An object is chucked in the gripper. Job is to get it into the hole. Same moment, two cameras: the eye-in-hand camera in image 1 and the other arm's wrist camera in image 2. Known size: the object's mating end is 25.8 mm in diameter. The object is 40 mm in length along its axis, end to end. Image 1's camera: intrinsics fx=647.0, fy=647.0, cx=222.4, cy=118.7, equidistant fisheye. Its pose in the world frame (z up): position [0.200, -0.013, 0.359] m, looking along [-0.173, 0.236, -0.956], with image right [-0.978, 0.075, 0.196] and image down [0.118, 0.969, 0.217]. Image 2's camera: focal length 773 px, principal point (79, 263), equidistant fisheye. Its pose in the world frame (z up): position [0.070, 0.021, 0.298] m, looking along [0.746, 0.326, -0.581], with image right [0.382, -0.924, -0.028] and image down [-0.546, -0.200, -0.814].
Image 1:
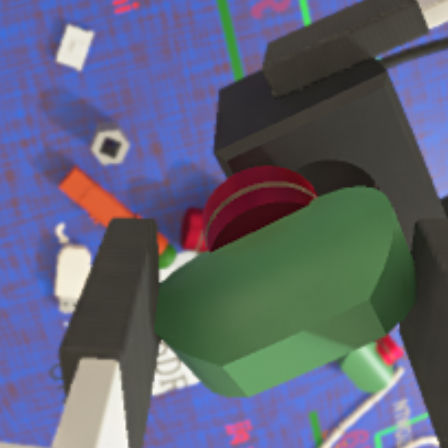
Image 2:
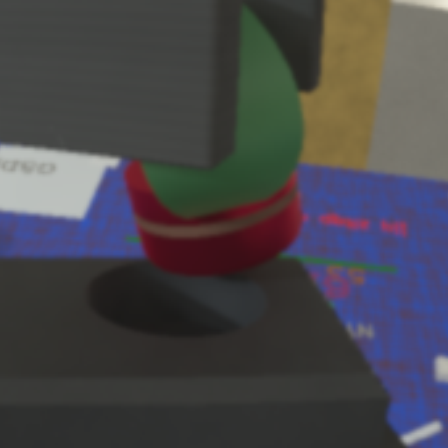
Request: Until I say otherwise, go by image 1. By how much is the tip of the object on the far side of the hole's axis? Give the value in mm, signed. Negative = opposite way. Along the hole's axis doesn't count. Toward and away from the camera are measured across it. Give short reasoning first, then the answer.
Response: Image 1: tip at (259, 213), hole at (326, 213)
Image 2: tip at (223, 236), hole at (176, 294)
Let g be the gap along the axis, d the offset away from image 1's camera, and s the offset to the right in image 1
s ≈ -14.6 mm
In image 1 it looks -4.3 mm out along the axis: 0.45 g + 0.89 d + 0.1 s = -4.3
In image 2 it looks 9.5 mm out along the axis: 0.91 g + 0.05 d - 0.41 s = 9.5
Solving: g = 4.2 mm, d = -5.3 mm
Answer: -5.3

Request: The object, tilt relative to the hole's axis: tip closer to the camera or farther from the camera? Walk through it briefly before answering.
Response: Tip at (259, 213)
30 mm back along its center line: (292, 311)
If it were straight, that would be at (265, 286)
The difference has a component of 32.6 px farther from the camera
At about 4.64 px/mm, that's 32.6 / 4.64 = 7.0 mm
Its back end leans asin(7.0 / 30) = 13° that way, so its tip points closer to the camera
Answer: closer

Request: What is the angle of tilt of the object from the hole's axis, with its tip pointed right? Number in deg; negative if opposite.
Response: -7

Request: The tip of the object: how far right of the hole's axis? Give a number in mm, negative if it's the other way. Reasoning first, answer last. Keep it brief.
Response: Tip at (259, 213), hole at (326, 213)
Gap along the axis ≈ 4.1 mm
Pushed straight in, it lands at (259, 205)
Its miss has a component of 65.0 px left
Scale that way ≈ 4.47 px/mm
Offset = 65.0 / 4.47 = 14.5 mm
Answer: -14.5
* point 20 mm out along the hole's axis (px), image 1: (339, 257)
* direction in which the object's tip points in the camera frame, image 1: [-0.16, -0.48, 0.86]
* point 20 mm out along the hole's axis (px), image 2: (183, 158)
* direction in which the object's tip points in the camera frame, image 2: [0.26, 0.87, 0.43]
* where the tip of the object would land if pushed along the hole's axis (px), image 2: (221, 260)
